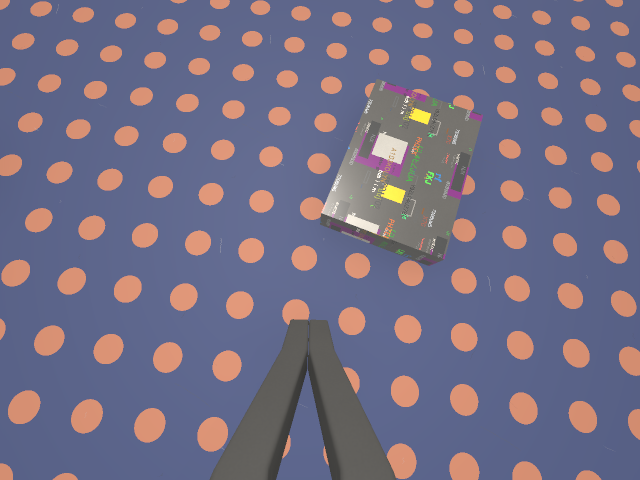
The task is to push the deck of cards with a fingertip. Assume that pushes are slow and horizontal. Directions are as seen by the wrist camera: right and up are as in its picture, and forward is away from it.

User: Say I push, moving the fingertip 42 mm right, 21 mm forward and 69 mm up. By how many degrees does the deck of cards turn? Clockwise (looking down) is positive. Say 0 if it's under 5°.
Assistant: 0
